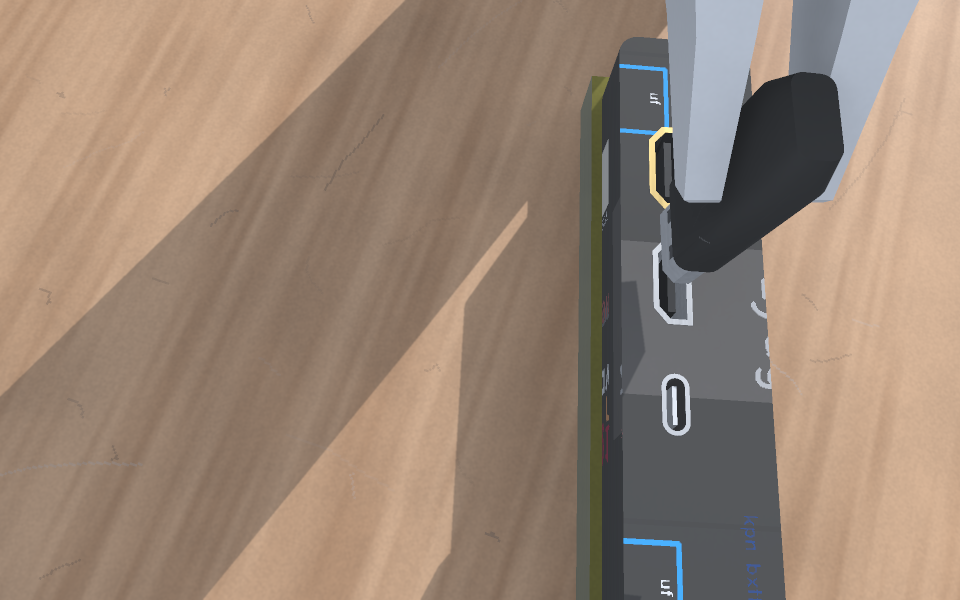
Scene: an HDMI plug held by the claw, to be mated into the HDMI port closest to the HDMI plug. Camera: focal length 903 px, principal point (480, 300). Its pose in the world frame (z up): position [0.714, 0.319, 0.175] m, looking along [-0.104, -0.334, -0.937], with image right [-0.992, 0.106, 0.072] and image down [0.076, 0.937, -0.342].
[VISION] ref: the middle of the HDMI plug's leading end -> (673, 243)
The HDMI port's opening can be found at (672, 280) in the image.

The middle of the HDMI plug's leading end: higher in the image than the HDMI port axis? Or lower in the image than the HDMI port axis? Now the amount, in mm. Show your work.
Tip at (673, 243), HDMI port at (672, 280)
Gap along the axis ≈ 7.4 mm
Pushed straight in, it lands at (661, 260)
Its miss has a component of 19.5 px up in the image
Scale that way ≈ 5.31 px/mm
Offset = 19.5 / 5.31 = 3.7 mm
Final answer: higher, 3.7 mm
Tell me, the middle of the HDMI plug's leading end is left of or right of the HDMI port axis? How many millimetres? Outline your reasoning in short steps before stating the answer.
Tip at (673, 243), HDMI port at (672, 280)
Gap along the axis ≈ 7.4 mm
Pushed straight in, it lands at (661, 260)
Its miss has a component of 9.0 px left
Scale that way ≈ 5.61 px/mm
Offset = 9.0 / 5.61 = 1.6 mm
Final answer: left, 1.6 mm
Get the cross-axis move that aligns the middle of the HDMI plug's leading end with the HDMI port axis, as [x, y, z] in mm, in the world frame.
[-1.2, 3.8, 0.0]
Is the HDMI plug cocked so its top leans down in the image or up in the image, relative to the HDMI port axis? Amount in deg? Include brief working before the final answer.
Tip at (673, 243)
30 mm back along its center line: (755, 170)
If it were straight, that would be at (732, 156)
The difference has a component of 13.0 px down in the image
At about 6.52 px/mm, that's 13.0 / 6.52 = 2.0 mm
Its top leans asin(2.0 / 30) = 4° that way, so its tip points up in the image
Final answer: down, 4 degrees
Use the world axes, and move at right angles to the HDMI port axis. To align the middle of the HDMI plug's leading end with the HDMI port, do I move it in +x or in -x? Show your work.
Move right ≈ 1.6 mm, along [-0.99, 0.11, 0.00]
Move down in the image ≈ 3.7 mm, along [0.11, 0.99, 0.00]
x: 1.6 × -0.99 + 3.7 × 0.11 = -1.2 mm
Final answer: -x
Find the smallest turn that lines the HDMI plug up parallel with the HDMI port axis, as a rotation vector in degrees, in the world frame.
[4, 5, 0]
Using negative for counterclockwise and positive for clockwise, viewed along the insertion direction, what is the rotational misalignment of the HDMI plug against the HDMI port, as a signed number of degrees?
-3°
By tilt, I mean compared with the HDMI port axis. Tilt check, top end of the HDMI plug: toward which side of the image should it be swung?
Left
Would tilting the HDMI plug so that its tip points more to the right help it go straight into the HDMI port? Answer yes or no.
yes
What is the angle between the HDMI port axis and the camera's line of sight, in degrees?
27 degrees
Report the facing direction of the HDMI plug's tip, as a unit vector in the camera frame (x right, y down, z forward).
[-0.17, 0.27, 0.95]
